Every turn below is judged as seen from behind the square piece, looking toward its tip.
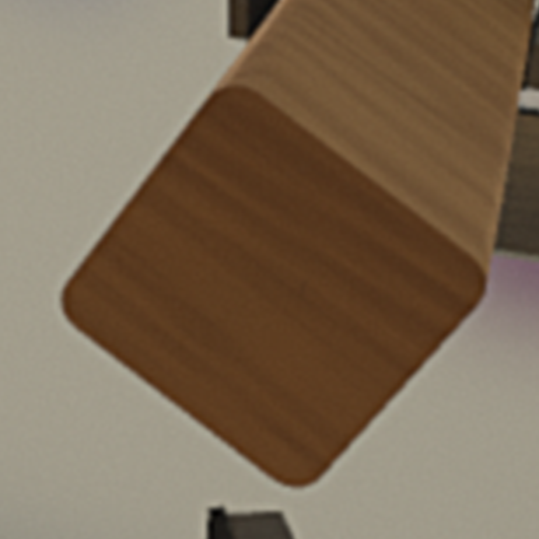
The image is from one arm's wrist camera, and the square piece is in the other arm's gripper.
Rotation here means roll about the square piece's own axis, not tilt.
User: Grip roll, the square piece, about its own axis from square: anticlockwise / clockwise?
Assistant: Anticlockwise
